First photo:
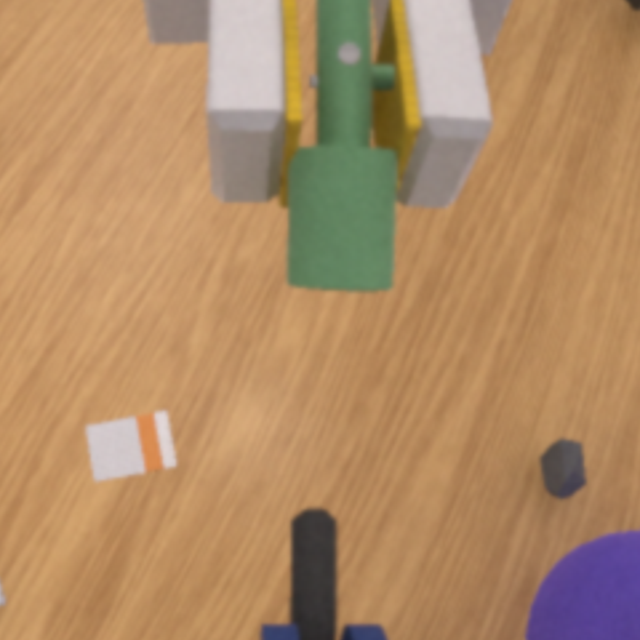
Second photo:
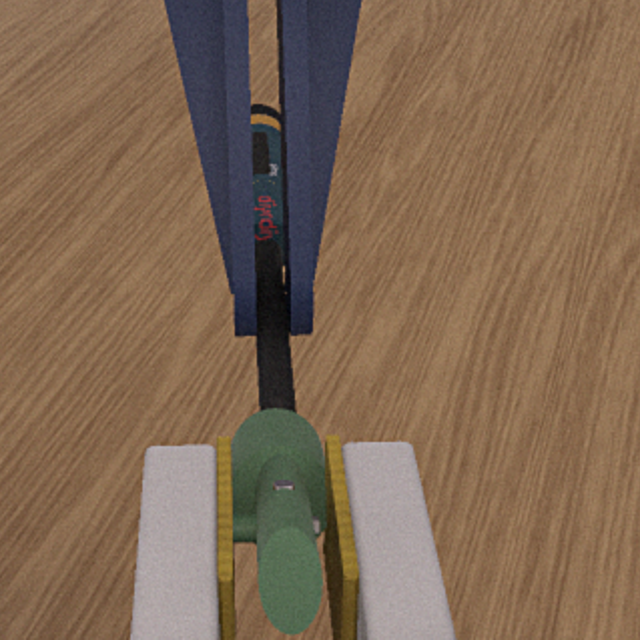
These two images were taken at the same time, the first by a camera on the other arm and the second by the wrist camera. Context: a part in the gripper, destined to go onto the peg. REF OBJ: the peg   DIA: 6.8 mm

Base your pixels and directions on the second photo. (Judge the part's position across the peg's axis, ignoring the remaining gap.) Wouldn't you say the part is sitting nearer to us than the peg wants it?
Yes
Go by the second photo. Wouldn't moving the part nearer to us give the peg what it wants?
No
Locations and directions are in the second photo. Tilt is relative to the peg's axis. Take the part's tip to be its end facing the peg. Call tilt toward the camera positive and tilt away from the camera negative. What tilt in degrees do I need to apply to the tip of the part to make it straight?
+29.0°
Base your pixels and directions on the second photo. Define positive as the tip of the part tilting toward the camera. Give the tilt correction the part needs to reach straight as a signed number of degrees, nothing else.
29.0
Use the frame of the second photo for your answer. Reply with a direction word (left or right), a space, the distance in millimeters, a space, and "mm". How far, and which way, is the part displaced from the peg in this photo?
left 1 mm
